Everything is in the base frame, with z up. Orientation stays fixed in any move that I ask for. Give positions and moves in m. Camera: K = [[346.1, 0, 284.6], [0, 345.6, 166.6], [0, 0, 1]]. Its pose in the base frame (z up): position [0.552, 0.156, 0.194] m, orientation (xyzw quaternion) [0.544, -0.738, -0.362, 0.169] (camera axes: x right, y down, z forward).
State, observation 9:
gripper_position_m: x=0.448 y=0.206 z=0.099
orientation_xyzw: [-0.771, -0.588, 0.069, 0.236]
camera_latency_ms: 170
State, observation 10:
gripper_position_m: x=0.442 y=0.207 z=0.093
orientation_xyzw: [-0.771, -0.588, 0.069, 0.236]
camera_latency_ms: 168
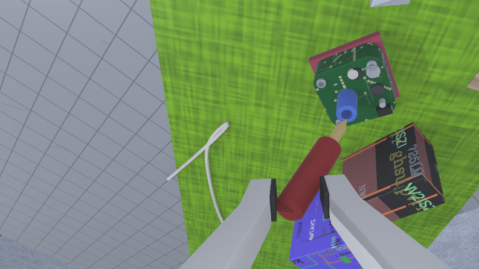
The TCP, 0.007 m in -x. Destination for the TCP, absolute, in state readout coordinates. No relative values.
x=0.435 y=0.207 z=0.093
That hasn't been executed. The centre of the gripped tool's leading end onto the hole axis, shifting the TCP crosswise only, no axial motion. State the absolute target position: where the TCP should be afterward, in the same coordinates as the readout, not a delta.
x=0.443 y=0.207 z=0.093
